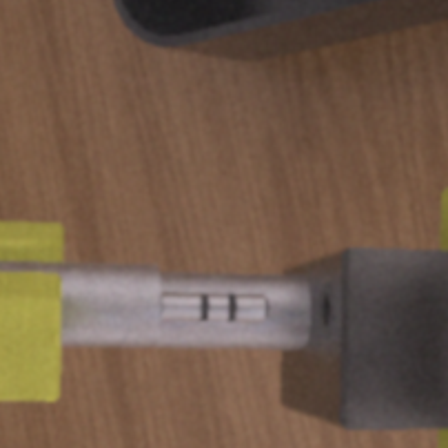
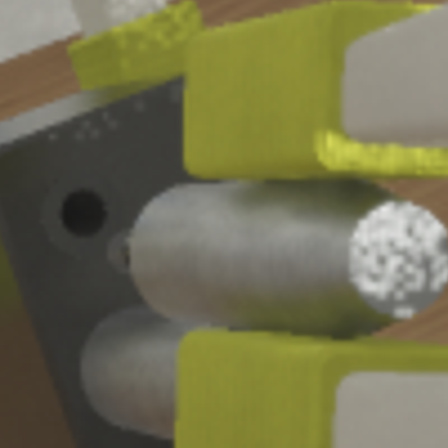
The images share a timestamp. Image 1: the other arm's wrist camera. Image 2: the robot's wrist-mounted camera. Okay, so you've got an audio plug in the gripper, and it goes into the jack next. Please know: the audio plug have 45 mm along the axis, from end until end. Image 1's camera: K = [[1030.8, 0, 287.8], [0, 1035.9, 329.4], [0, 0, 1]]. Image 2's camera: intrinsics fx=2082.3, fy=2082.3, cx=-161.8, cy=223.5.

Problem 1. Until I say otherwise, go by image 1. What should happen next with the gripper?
Move the audio plug 3 mm toward the camera. Then push it straight in.

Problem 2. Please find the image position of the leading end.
[267, 308]

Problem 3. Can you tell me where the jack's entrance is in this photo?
[326, 310]

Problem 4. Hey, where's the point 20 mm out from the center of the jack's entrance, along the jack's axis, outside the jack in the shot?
[167, 307]

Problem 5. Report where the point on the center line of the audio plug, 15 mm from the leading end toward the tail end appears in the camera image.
[149, 305]

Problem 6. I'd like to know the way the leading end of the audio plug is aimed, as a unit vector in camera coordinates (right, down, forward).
[0.98, 0.02, 0.21]

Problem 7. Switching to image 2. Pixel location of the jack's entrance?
[83, 213]

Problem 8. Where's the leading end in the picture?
[125, 251]

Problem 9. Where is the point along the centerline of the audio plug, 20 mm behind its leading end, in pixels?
[228, 254]

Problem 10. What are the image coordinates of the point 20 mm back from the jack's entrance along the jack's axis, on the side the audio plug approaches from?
[176, 211]

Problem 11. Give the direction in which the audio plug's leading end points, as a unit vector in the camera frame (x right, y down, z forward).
[-0.23, 0.00, 0.97]

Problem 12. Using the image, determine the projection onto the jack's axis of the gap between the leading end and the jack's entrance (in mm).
7

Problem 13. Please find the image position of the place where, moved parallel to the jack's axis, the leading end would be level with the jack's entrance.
[94, 251]

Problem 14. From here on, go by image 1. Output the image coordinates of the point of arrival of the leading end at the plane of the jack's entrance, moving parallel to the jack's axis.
[320, 309]
